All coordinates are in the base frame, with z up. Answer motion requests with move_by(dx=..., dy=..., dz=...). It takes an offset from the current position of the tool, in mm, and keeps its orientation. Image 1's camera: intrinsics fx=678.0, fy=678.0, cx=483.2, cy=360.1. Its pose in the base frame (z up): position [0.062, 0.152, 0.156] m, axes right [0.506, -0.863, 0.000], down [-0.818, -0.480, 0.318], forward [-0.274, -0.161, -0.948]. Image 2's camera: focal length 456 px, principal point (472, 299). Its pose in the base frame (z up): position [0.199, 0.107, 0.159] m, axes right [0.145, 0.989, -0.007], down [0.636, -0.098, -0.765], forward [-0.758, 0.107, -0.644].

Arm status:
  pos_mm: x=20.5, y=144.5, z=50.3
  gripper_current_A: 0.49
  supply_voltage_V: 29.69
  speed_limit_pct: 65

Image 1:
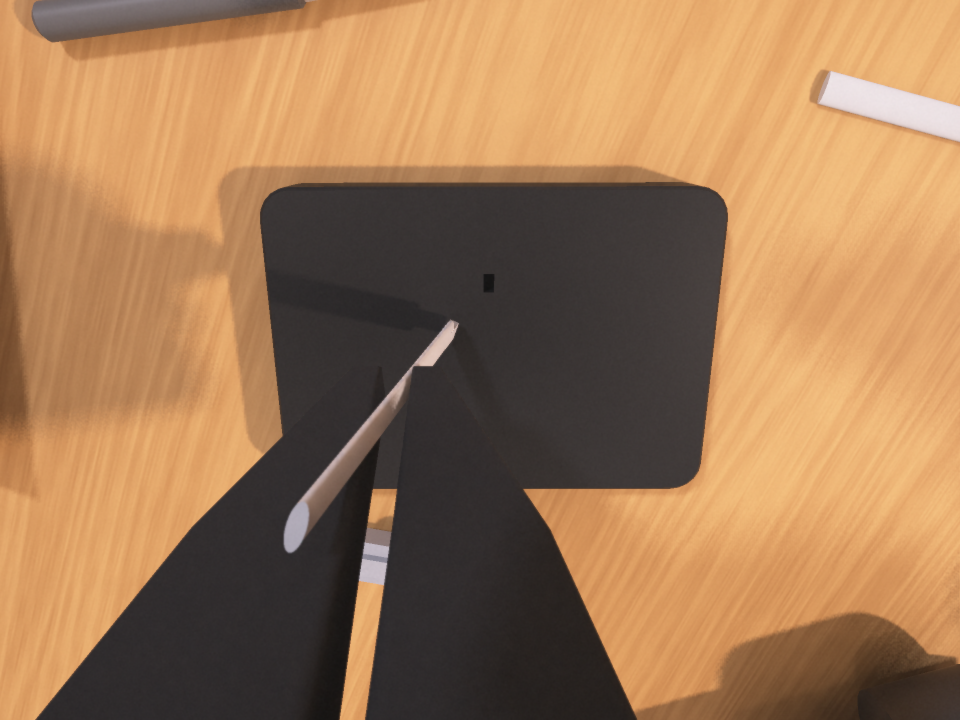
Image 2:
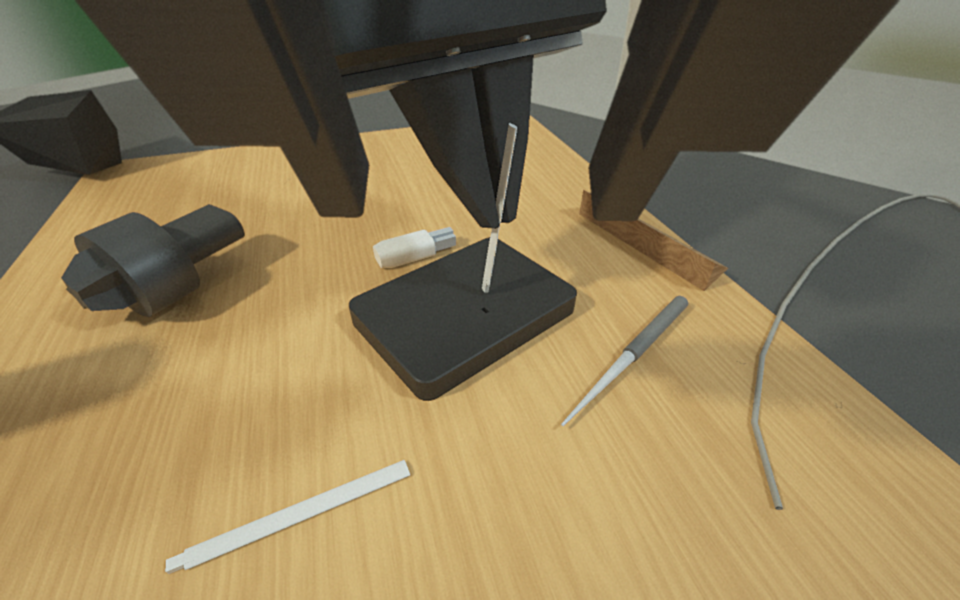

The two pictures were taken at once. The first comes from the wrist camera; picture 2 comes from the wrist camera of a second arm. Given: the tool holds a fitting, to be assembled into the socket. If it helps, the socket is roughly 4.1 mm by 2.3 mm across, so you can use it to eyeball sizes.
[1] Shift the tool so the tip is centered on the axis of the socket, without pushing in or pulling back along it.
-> move_by(dx=12.3, dy=-2.1, dz=0.0)
